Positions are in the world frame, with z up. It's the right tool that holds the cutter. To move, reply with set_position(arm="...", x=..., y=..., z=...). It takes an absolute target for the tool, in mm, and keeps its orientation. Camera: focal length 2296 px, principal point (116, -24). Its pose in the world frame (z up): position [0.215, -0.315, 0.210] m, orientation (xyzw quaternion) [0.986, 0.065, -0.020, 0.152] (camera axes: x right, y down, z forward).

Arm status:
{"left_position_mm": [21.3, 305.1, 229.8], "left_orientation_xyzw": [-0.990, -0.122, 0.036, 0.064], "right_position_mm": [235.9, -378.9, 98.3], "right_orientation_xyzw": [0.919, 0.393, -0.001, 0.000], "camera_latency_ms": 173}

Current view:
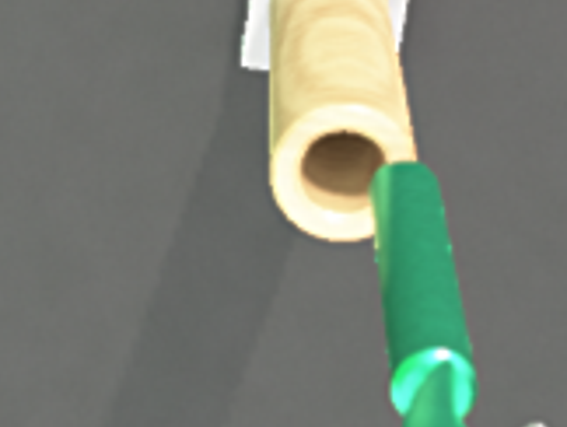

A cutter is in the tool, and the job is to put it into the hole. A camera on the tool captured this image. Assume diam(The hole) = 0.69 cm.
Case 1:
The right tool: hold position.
set_position(arm="right", x=235.9, y=-378.9, z=98.3)
